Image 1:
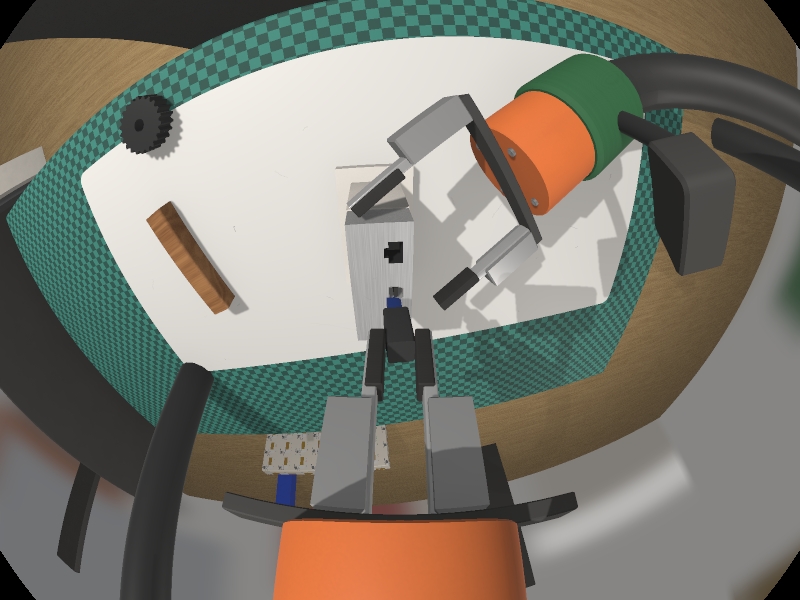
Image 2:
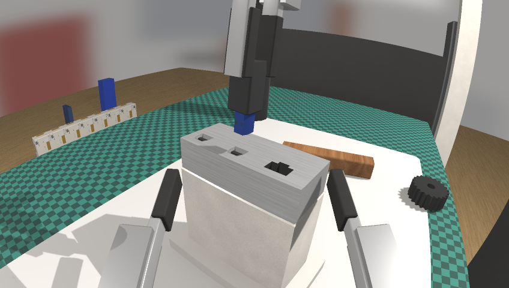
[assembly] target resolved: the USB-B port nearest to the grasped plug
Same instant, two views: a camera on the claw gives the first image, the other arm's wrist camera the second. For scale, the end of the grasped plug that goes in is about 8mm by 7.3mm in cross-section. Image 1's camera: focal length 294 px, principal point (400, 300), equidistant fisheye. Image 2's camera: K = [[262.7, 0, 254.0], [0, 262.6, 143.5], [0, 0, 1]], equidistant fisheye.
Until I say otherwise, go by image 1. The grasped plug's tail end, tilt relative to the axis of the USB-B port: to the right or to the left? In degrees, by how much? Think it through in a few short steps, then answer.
Tip at (393, 303)
30 mm back along its center line: (399, 342)
If it were straight, that would be at (399, 344)
The difference has a component of 0.5 px to the right
At about 2.26 px/mm, that's 0.5 / 2.26 = 0.2 mm
Its tail end leans asin(0.2 / 30) = 0° that way
Answer: 0°
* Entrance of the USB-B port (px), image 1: (396, 293)
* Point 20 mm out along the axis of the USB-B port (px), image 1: (399, 316)
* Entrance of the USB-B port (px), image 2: (237, 151)
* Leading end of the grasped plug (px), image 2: (242, 131)
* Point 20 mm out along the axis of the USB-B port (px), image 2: (238, 114)
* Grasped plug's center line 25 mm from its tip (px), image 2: (247, 83)
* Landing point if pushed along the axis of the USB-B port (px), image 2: (241, 150)
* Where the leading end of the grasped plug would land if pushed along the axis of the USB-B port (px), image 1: (391, 291)

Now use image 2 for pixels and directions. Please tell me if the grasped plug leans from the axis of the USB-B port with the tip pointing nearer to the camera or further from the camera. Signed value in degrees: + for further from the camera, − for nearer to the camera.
2
